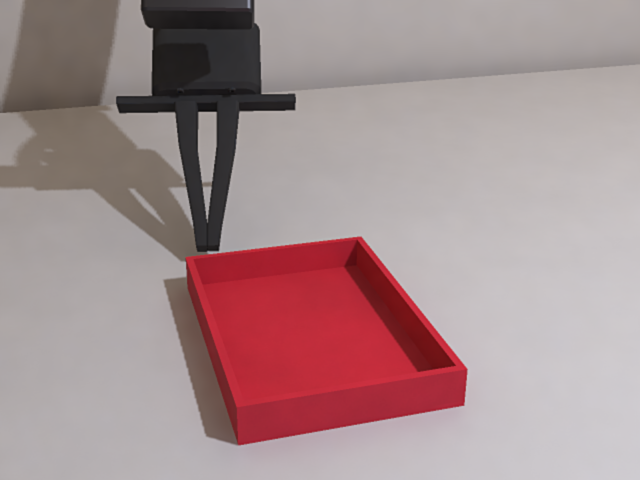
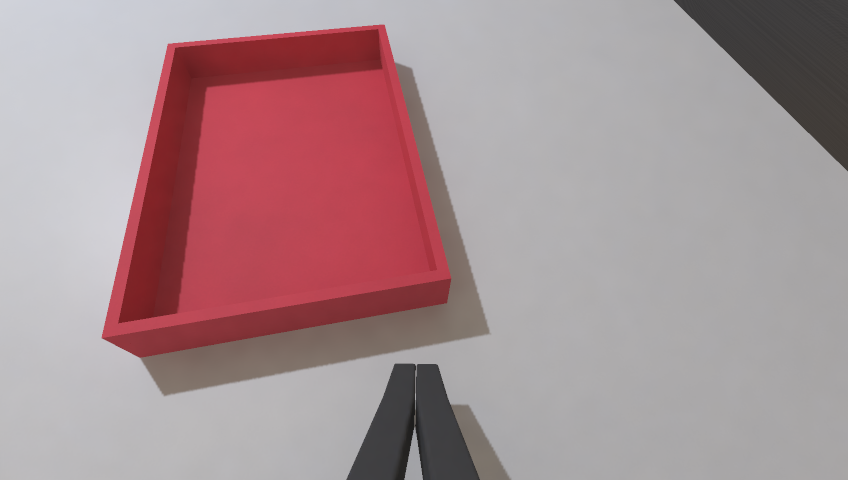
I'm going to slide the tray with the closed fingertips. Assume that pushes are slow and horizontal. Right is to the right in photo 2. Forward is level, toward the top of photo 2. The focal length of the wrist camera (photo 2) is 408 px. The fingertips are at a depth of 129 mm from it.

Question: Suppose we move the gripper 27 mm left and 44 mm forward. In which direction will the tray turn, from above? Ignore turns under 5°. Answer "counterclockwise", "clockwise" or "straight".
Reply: straight

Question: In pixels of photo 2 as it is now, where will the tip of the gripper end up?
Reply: [344, 256]

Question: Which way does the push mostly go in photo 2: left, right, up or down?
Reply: up

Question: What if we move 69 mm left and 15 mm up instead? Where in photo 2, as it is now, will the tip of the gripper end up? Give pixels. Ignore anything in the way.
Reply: [170, 365]

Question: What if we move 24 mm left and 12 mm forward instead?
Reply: [343, 340]
